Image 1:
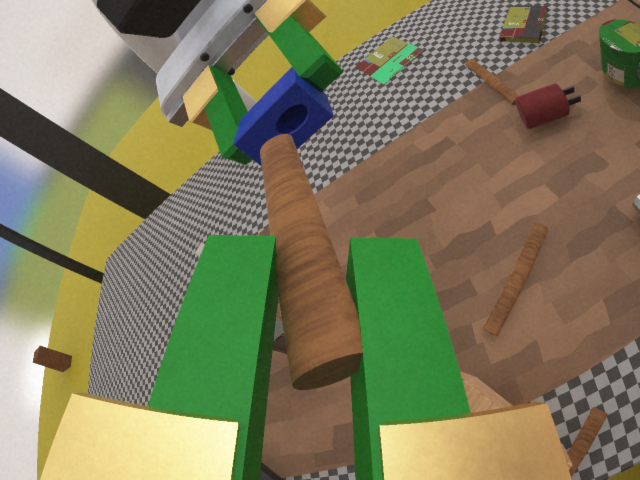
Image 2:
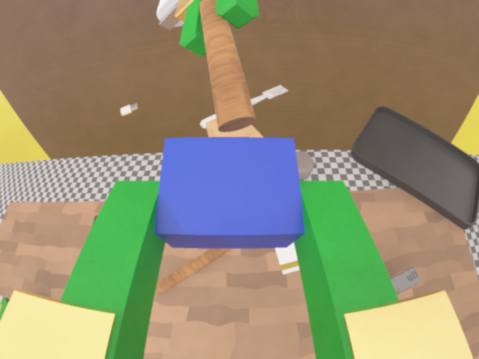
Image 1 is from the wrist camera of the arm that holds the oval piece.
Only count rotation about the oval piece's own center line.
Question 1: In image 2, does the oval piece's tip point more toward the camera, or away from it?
Toward
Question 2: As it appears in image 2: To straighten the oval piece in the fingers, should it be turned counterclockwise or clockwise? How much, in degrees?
Counterclockwise, 28 degrees
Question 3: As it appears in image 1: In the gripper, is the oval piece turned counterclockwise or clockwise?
Counterclockwise
